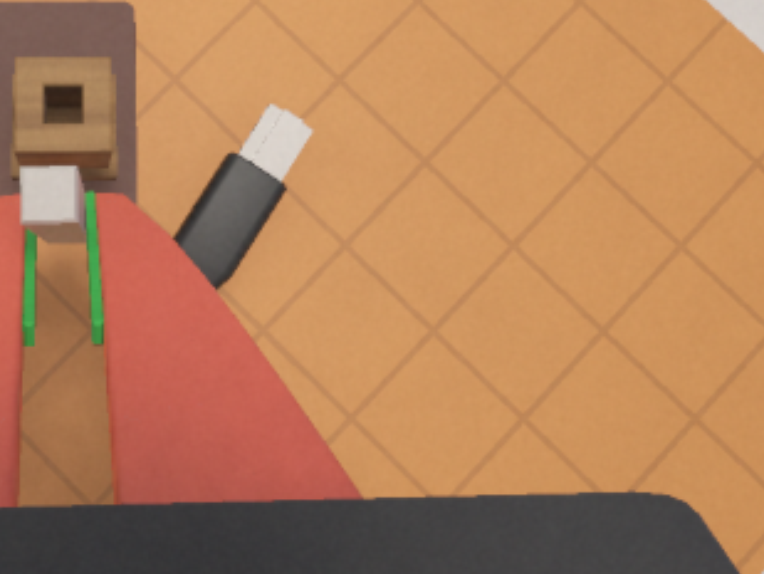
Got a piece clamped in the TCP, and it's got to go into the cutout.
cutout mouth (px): (63, 103)
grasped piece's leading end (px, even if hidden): (68, 223)
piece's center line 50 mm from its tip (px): (54, 202)
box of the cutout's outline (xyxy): [43, 84, 82, 123]
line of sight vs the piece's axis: 4.3 deg
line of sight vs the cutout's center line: 11.0 deg
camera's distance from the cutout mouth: 21.8 cm

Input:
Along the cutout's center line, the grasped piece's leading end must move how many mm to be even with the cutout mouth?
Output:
Unclear from nearly end-on: about 0 to 10 mm. A side view would help.
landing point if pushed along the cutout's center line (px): (68, 226)

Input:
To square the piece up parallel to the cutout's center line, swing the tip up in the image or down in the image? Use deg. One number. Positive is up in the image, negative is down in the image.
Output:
-0.9

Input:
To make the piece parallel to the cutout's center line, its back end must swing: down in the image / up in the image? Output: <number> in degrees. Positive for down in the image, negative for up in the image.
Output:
-0.9

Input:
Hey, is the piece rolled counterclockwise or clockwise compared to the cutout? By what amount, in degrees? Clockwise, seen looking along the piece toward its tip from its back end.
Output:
counterclockwise, 1.0 deg

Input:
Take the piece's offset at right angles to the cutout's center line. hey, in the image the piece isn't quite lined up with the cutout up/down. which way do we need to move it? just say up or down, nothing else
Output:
up

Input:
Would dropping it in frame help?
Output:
No

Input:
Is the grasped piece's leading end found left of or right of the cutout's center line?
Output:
right
